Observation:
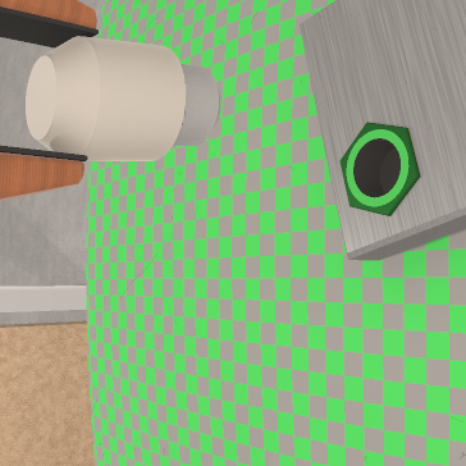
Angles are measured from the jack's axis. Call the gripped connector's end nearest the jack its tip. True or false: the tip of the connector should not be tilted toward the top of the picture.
True
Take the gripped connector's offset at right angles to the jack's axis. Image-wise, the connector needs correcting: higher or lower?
Lower
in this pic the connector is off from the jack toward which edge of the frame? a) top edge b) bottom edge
a
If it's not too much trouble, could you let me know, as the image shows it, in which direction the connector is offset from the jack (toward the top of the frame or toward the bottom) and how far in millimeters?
Toward the top of the frame, 6.2 mm
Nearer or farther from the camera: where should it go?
farther
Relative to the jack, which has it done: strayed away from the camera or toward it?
toward
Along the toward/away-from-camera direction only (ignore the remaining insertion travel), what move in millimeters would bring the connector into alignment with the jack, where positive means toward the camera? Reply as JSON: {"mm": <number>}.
{"mm": -3.3}
